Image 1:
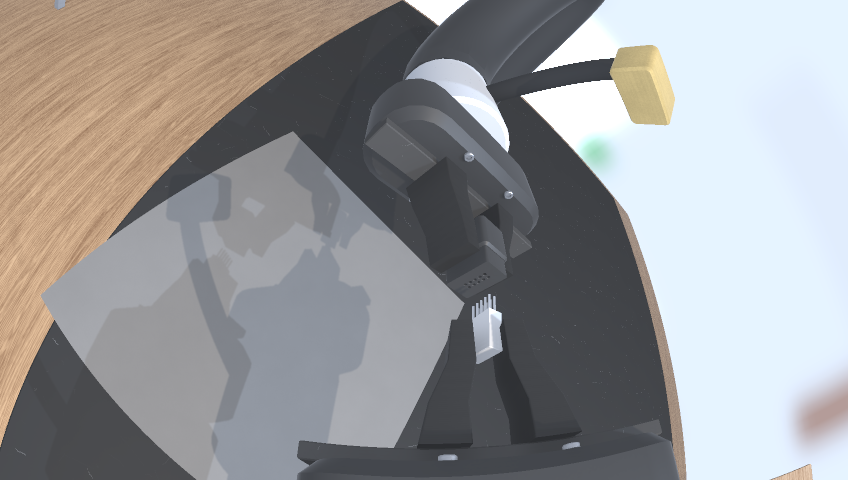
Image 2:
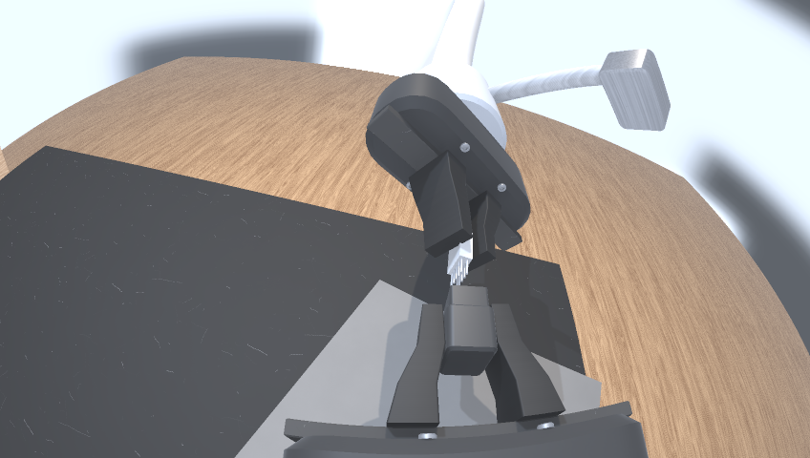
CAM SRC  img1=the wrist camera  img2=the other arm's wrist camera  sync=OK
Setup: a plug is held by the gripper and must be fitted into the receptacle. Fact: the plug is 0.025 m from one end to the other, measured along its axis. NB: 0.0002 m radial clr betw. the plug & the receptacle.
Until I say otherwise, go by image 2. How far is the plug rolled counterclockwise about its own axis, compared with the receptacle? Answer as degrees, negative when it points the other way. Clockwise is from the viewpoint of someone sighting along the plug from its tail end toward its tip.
+14
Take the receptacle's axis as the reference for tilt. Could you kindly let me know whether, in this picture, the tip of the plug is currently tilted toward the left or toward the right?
The tip is tilted toward the left.
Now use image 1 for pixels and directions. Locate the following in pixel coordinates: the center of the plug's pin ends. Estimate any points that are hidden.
(483, 301)
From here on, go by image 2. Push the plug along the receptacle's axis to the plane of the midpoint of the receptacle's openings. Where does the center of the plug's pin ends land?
(459, 300)
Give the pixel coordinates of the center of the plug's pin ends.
(459, 280)
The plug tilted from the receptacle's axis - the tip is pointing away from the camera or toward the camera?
Toward
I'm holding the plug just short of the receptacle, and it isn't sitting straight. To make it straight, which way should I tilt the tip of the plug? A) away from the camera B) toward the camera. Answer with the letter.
A
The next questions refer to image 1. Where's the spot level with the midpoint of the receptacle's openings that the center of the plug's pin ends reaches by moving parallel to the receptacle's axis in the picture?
(481, 281)
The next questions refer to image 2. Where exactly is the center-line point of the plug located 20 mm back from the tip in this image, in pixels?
(460, 247)
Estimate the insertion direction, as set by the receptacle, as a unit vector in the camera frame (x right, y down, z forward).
[-0.07, 0.71, -0.70]
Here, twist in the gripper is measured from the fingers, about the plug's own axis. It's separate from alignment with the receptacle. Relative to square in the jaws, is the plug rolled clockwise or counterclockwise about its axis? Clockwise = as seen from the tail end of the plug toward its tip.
Clockwise
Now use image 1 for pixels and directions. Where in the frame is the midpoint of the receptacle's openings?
(476, 281)
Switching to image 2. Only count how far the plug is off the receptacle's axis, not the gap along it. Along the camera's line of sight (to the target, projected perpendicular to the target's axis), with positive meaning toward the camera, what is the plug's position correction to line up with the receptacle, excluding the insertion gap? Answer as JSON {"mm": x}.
{"mm": -1.4}
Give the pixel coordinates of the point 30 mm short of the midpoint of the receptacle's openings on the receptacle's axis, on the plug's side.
(460, 247)
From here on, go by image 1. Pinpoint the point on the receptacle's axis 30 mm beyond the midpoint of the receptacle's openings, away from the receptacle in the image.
(482, 345)
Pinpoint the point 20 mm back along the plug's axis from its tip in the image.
(483, 345)
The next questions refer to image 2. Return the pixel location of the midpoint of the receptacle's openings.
(464, 302)
